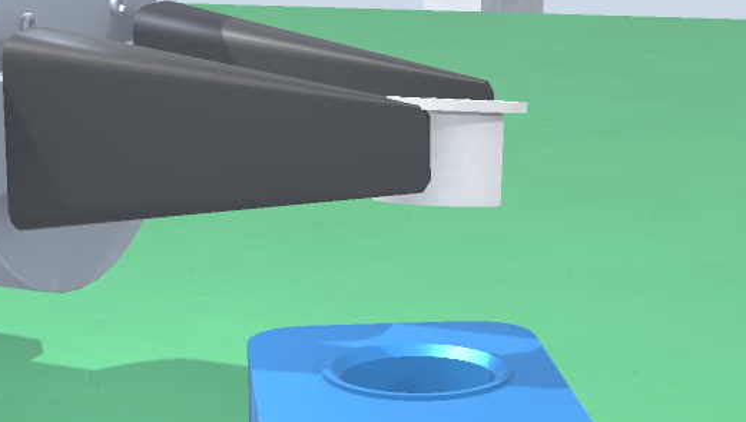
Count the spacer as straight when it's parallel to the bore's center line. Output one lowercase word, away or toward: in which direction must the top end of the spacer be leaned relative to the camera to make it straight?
toward

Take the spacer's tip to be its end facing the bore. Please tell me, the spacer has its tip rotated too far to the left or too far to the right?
Too far to the left.

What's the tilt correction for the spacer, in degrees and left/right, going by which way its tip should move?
3° right

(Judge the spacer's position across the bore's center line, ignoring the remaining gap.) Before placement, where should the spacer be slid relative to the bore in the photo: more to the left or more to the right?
It should be slid more to the left.

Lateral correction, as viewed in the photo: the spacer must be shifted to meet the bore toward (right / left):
Left
